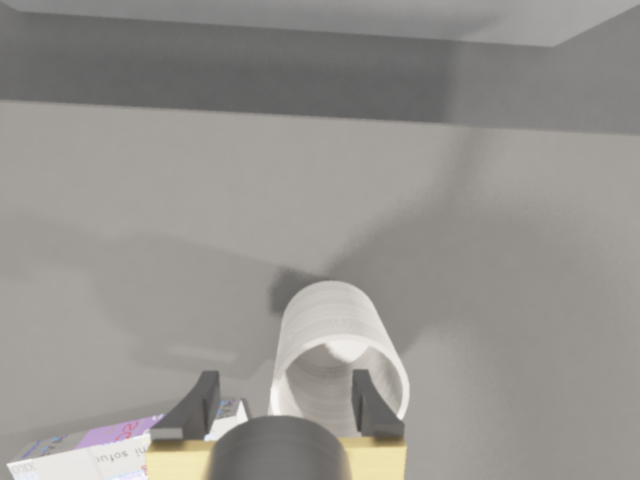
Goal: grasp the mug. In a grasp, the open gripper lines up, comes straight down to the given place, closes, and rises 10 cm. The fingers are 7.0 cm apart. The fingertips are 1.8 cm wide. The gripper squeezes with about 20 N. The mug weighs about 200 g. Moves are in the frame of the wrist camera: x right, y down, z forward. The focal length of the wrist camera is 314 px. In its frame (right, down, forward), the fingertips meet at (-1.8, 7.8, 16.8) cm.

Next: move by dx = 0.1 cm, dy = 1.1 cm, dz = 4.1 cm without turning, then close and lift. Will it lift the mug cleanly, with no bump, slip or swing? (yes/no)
yes
